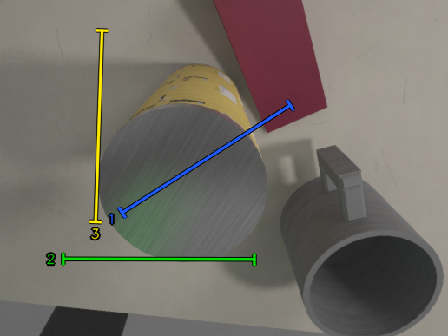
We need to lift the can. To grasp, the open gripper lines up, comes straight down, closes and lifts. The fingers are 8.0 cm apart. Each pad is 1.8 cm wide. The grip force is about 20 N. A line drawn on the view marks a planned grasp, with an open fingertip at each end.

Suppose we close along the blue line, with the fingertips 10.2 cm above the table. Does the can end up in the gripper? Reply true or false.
true
